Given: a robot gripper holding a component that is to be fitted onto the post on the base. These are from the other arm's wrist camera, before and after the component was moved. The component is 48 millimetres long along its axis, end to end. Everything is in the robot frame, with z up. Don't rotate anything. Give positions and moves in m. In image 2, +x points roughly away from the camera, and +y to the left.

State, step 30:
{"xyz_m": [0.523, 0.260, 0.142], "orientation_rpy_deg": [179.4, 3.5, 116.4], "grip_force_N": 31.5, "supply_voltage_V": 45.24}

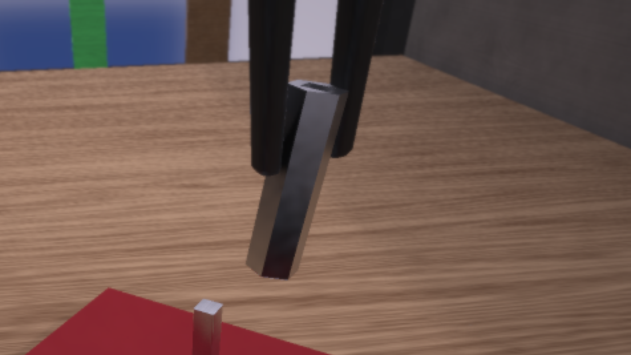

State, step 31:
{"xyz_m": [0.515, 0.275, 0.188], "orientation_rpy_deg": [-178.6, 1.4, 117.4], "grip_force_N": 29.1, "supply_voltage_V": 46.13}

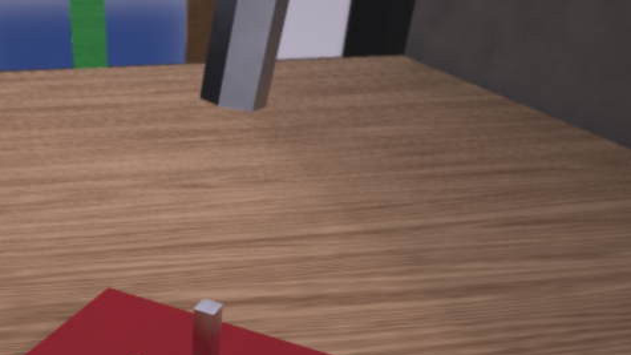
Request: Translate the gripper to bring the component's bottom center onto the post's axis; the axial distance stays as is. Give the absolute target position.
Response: [0.520, 0.277, 0.188]
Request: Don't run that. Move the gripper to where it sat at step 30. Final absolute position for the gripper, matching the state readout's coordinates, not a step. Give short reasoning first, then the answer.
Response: Now at [0.515, 0.275, 0.188]
Move by [0.008, -0.015, -0.046]
x: 0.515 + 0.008 = 0.523
y: 0.275 - 0.015 = 0.260
z: 0.188 - 0.046 = 0.142
Final answer: [0.523, 0.260, 0.142]
